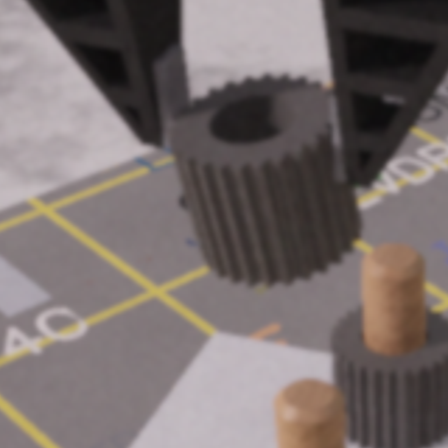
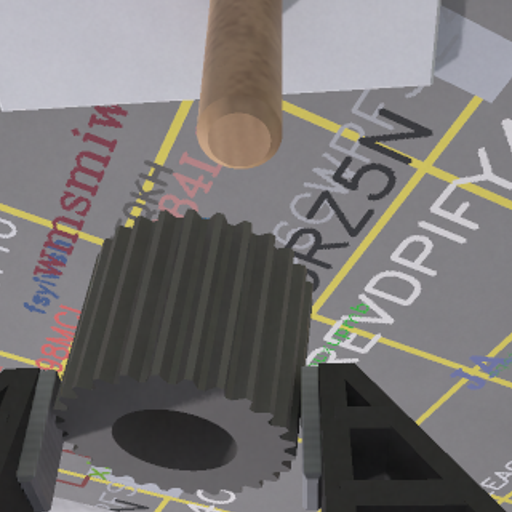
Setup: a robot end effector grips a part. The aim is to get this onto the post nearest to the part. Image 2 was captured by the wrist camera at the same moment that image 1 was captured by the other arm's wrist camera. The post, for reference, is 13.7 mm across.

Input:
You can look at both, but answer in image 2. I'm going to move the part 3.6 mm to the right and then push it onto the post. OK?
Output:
Not yet. Tilt the part's tail end 5° to the right and 7° nearer to the camera, pivoting on its leading end. Then make that move, and slide it straight on.
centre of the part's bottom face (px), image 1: x=282, y=237
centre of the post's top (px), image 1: x=308, y=393
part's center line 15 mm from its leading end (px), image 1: x=264, y=164
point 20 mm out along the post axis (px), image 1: x=302, y=306
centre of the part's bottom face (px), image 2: x=204, y=286
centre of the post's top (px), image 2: x=239, y=140
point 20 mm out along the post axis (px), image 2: x=235, y=225
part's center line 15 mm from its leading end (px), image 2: x=186, y=381
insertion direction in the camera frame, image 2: [0.02, -0.79, 0.61]
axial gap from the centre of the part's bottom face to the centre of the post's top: 33.0 mm
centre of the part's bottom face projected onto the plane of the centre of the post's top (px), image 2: x=216, y=137
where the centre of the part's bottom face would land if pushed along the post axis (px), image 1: x=292, y=387
